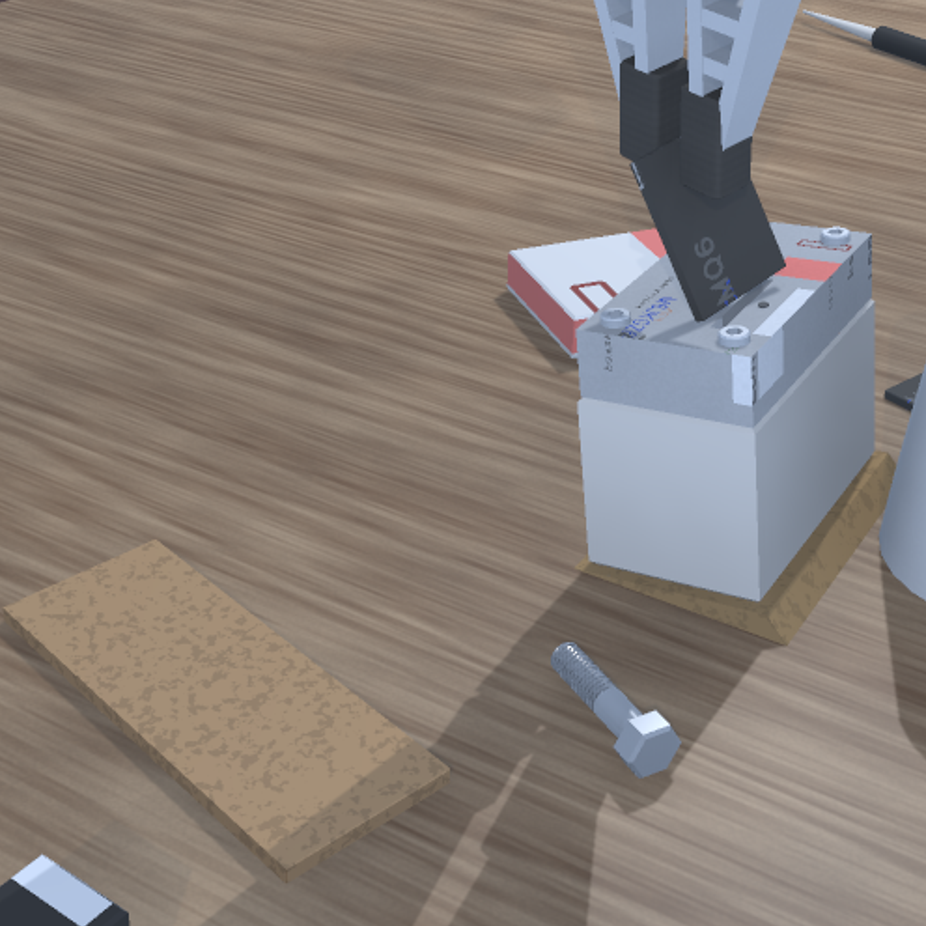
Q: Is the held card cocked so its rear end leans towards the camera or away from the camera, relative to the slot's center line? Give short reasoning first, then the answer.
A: If it were straight, the held card would be seen about 67° from end-on
It's seen about 76° from end-on
Its rear end leans 76 - 67 = 9° away from the camera, so its leading end points towards the camera
=> away
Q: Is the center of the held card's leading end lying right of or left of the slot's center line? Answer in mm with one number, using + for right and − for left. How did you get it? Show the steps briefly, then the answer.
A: Leading end at [742, 293], slot at [742, 302]
Gap along the axis ≈ 1.9 mm
Pushed straight in, it lands at [742, 303]
Its miss has a component of 0.5 px left
Scale that way ≈ 5.45 px/mm
Offset = 0.5 / 5.45 = 0.1 mm
=> -0.1
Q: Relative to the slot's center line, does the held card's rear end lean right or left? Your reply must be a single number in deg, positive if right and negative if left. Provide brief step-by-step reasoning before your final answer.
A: Leading end at [742, 293]
30 mm back along its center line: [681, 147]
If it were straight, that would be at [737, 140]
The difference has a component of 56.9 px left
At about 5.59 px/mm, that's 56.9 / 5.59 = 10.2 mm
Its rear end leans asin(10.2 / 30) = 20° that way, so its leading end points right
=> -20
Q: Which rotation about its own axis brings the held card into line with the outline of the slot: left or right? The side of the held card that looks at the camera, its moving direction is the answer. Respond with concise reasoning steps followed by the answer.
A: Across its leading end, its midline runs from [699, 322] to [782, 266]
Matched to the slot, that would run from [716, 319] to [766, 270]
So it's rolled about 18° left
=> right
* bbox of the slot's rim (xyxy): [710, 278, 774, 329]
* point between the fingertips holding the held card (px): [683, 169]
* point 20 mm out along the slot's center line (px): [739, 202]
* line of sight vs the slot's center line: 66°
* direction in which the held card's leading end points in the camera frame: [0.41, 0.90, 0.17]
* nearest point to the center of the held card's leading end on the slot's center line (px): [742, 293]
